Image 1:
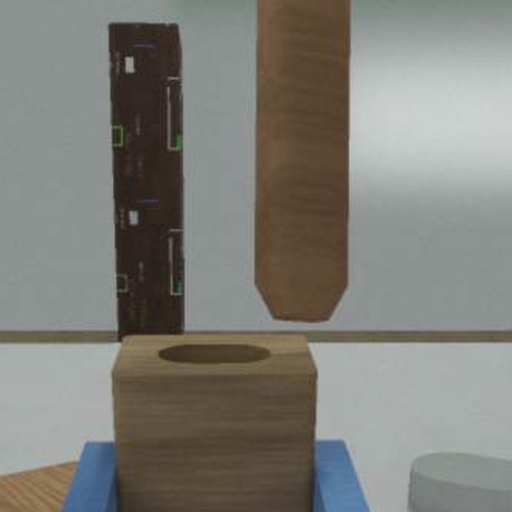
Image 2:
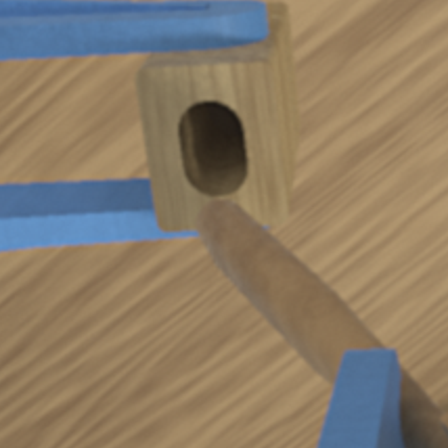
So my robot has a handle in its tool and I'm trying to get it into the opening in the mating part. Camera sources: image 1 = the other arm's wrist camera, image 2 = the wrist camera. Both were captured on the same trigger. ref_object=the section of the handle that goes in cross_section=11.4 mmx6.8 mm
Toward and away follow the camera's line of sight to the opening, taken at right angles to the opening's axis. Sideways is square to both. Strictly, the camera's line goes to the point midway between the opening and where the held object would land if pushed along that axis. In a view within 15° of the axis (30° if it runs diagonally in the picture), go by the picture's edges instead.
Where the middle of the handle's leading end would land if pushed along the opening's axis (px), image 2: [222, 219]
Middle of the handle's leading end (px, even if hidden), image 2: [220, 228]
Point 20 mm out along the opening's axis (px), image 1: [213, 176]
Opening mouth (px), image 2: [213, 149]
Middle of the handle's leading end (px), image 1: [301, 319]
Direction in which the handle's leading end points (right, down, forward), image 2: [-0.45, -0.38, 0.81]
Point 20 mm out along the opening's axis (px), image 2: [198, 190]
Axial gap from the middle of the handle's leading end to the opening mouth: 4 mm
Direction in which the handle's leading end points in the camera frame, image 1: [-0.01, 1.00, 0.00]
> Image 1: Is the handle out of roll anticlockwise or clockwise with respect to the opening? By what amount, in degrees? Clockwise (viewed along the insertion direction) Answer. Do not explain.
Anticlockwise, 21°
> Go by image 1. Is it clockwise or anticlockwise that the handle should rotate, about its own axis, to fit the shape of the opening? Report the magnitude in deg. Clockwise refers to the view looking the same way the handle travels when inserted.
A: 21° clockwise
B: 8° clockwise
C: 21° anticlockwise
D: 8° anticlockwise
A
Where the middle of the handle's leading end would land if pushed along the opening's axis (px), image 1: [300, 353]
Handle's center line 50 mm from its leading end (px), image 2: [354, 360]
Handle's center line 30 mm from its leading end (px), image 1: [303, 61]
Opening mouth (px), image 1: [214, 353]
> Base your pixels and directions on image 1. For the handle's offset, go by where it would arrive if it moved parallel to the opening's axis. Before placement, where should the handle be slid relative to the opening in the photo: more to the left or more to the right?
It should be slid more to the left.
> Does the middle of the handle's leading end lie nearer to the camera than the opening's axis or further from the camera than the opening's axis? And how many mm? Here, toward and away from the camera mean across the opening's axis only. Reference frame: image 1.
0 mm
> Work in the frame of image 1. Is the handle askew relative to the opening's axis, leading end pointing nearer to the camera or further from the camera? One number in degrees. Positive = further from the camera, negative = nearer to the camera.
-21
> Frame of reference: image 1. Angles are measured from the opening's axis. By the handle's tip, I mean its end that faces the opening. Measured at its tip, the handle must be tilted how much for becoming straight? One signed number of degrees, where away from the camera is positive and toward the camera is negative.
+21°
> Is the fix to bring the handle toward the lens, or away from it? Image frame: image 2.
Toward the lens, 9 mm.
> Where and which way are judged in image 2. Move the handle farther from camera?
No
